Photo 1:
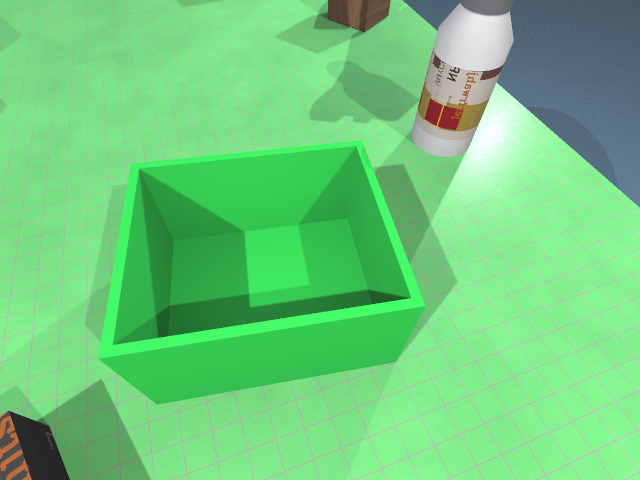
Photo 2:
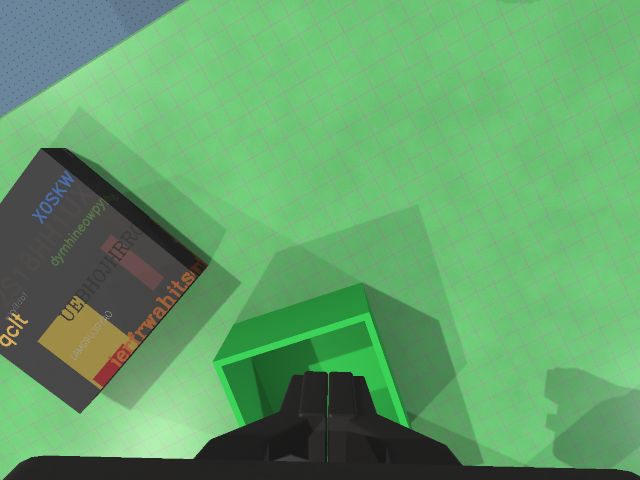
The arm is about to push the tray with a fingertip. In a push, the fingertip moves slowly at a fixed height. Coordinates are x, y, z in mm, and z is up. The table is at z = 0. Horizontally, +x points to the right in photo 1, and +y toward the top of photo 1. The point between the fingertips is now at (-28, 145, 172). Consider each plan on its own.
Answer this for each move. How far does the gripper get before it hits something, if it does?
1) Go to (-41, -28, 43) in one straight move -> All the way
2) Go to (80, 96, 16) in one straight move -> About 163 mm
